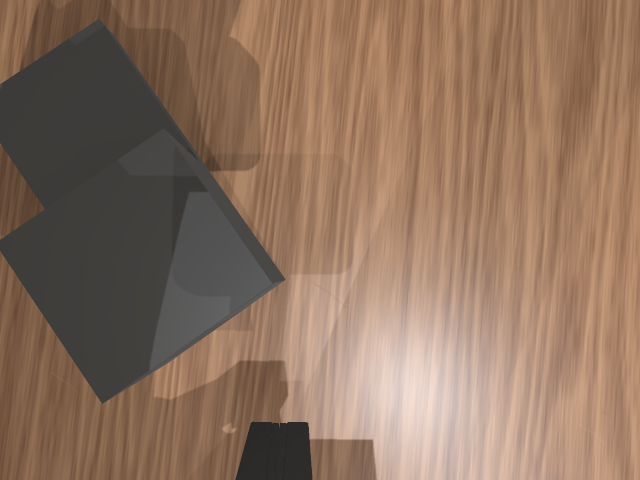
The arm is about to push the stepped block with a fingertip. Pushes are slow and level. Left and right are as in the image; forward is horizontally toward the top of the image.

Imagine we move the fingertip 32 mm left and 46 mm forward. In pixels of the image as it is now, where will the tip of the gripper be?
(172, 281)

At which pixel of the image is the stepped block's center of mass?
(146, 228)

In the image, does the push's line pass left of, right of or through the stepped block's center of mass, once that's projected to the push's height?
Through it

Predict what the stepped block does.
It slides along with almost no turn.
